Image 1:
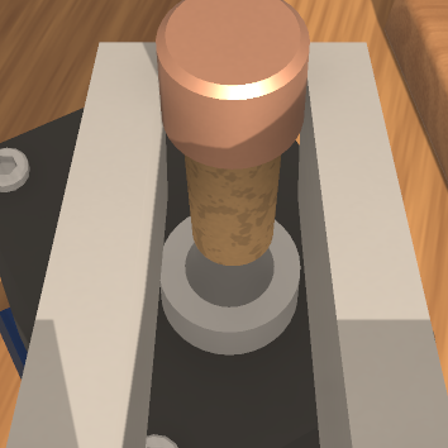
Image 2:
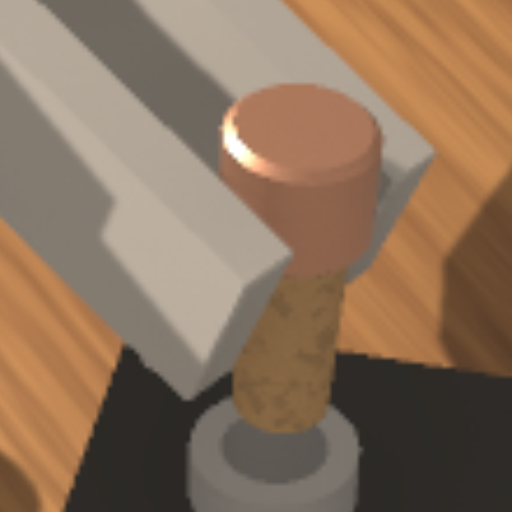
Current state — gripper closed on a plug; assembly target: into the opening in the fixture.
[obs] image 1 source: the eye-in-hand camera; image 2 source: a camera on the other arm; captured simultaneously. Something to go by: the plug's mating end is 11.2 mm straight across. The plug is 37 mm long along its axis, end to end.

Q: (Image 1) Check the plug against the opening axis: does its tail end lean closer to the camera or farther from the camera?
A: farther

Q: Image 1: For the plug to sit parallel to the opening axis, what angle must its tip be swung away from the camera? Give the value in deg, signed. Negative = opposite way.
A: 2

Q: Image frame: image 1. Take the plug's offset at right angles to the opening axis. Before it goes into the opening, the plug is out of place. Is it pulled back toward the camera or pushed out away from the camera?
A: Pushed out

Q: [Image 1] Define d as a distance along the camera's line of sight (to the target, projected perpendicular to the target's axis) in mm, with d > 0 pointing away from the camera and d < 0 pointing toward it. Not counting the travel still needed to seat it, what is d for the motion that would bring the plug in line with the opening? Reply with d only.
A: -0.9

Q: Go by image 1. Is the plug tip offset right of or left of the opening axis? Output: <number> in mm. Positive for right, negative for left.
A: 0.4

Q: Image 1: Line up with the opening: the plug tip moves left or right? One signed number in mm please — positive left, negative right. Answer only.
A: 0.4
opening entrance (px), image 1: (229, 266)
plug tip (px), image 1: (232, 230)
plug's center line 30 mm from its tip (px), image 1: (232, 75)
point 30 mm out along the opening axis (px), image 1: (230, 132)
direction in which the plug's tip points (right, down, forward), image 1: [0.00, 0.68, 0.73]
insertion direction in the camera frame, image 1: [0.00, 0.65, 0.76]
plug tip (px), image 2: (280, 400)
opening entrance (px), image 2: (275, 446)
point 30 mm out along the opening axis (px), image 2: (283, 230)
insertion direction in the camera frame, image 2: [-0.10, 0.70, 0.71]
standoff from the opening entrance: 7.6 mm
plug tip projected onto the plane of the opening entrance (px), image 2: (278, 452)
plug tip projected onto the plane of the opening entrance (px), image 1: (232, 260)
